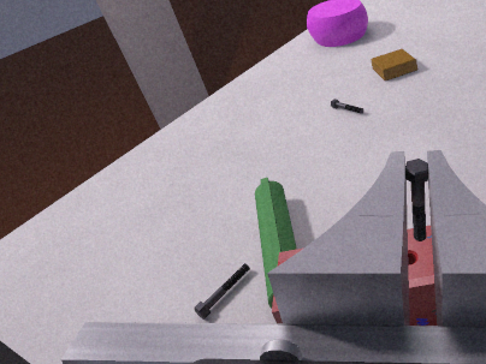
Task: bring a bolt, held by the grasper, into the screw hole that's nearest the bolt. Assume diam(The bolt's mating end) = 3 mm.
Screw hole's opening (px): [409, 257]
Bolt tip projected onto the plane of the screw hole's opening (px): [425, 271]

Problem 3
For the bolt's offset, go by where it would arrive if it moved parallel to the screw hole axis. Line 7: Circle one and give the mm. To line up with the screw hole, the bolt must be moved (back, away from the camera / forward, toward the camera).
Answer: Back, away from the camera, 4.9 mm
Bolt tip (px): [419, 236]
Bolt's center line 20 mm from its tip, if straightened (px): [408, 169]

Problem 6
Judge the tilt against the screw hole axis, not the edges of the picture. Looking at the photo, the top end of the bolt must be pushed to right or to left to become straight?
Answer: left

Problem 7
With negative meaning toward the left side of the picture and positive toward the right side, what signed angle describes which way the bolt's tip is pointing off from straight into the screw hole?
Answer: -5.0°
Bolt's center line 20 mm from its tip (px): [417, 168]
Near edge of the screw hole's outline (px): [410, 263]
